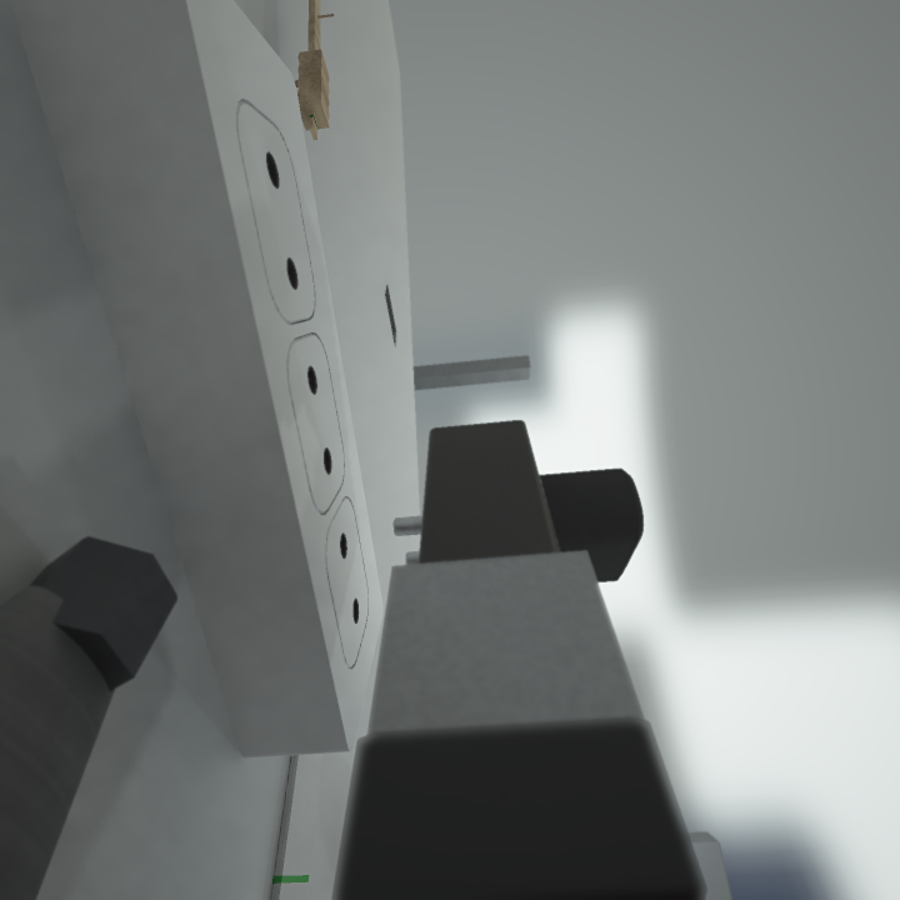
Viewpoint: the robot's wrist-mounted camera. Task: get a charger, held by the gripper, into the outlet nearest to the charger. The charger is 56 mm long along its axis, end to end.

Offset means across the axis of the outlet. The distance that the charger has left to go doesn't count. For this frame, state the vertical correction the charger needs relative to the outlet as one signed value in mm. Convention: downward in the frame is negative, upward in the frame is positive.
-7 mm
